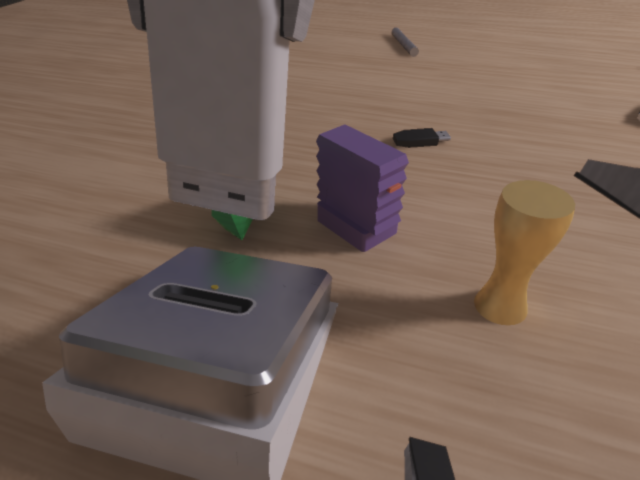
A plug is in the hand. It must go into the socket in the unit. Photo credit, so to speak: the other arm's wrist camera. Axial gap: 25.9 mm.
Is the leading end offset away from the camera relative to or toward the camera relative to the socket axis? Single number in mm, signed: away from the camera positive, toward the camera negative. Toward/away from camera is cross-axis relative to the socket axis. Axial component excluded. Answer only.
1

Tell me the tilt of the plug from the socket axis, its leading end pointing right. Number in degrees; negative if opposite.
1

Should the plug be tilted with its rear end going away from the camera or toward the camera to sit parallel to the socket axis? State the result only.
away

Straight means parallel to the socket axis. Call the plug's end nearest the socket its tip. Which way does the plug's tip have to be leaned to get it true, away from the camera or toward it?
Toward

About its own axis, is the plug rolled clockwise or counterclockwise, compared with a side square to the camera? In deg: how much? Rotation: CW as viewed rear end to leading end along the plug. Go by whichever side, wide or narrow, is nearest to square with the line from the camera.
26 degrees clockwise

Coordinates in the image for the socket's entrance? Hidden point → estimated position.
(202, 298)

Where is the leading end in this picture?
(221, 204)

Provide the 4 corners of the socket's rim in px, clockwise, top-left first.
(147, 295), (165, 283), (256, 301), (243, 315)

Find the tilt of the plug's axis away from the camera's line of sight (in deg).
63

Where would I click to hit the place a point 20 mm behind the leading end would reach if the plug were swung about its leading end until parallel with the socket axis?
(221, 121)

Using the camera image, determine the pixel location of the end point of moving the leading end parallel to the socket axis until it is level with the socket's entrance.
(220, 296)
